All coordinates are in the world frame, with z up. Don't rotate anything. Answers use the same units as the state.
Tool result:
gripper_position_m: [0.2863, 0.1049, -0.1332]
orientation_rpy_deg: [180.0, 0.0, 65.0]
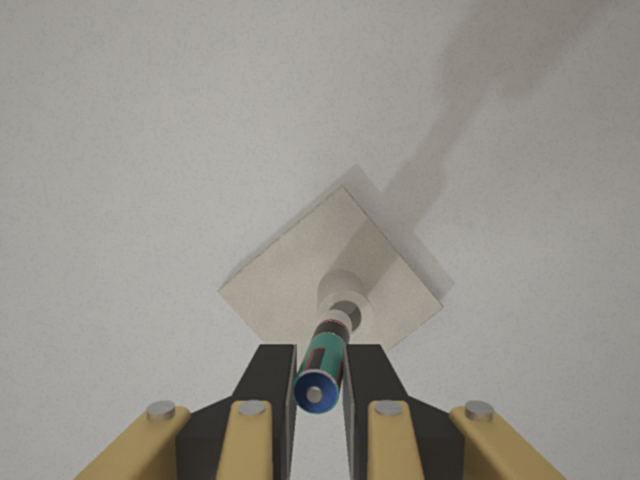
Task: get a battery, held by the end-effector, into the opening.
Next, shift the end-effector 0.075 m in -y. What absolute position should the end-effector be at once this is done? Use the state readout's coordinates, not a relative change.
[0.2863, 0.0299, -0.1332]
